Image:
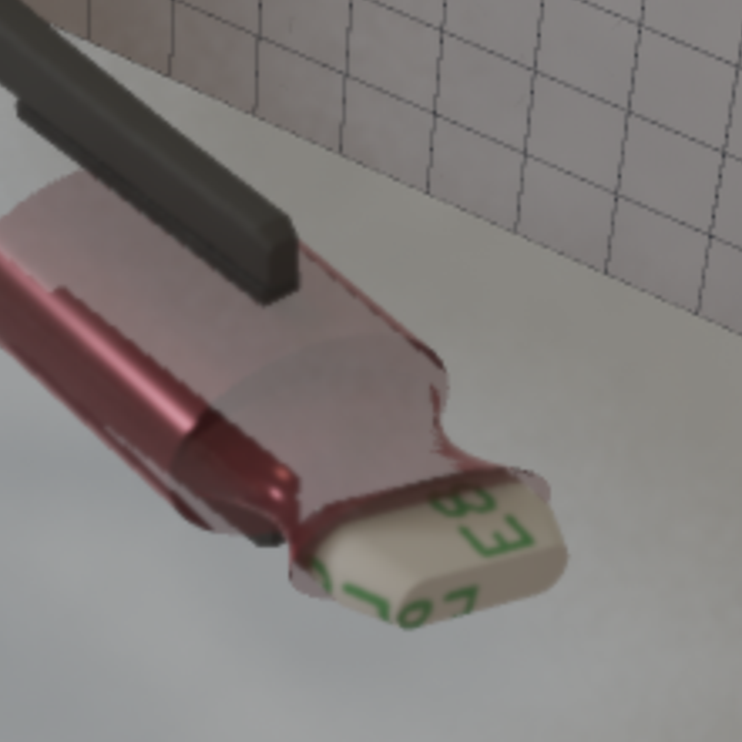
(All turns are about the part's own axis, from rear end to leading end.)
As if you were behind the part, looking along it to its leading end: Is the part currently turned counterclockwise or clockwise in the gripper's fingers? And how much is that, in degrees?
counterclockwise, 16°
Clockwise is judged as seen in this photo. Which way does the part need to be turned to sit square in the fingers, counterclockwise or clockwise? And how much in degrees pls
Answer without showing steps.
counterclockwise, 16°
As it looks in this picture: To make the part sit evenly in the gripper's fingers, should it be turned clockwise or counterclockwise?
counterclockwise
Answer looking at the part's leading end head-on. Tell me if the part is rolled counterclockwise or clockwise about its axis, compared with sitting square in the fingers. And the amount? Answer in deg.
clockwise, 16°
